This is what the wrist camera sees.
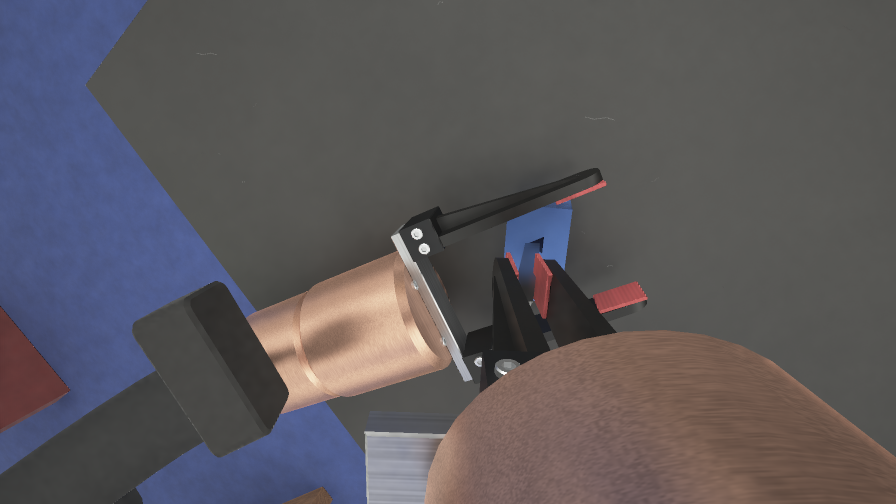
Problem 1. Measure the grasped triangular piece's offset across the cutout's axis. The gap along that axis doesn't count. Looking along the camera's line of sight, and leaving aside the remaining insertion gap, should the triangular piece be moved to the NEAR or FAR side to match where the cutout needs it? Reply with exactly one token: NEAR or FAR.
NEAR
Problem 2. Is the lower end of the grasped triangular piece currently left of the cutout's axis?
yes
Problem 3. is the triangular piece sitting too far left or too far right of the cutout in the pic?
too far left
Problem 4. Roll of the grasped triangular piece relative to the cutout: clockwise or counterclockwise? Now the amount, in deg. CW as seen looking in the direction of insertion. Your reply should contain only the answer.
clockwise, 24 degrees
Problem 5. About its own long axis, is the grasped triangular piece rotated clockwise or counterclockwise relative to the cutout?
clockwise
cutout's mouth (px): (537, 244)
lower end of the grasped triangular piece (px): (532, 247)
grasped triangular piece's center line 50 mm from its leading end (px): (526, 282)
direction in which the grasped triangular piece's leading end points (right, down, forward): [0.25, -0.28, 0.93]
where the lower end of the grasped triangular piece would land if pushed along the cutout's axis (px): (532, 247)
